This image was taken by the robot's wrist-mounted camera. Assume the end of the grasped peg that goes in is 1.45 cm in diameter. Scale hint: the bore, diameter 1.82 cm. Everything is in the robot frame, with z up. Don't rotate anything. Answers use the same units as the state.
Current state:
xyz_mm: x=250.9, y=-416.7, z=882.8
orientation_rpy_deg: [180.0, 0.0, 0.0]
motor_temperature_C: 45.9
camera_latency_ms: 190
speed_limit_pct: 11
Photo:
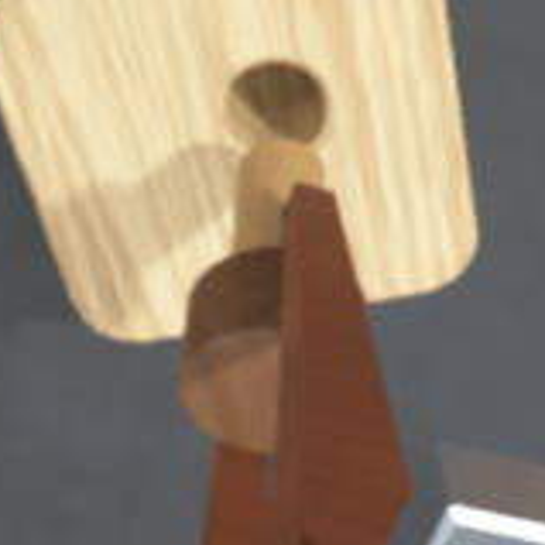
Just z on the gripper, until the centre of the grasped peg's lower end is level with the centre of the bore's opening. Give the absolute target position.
x=250.9, y=-416.7, z=870.1
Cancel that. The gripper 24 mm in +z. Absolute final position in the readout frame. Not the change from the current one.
x=250.9, y=-416.7, z=906.8
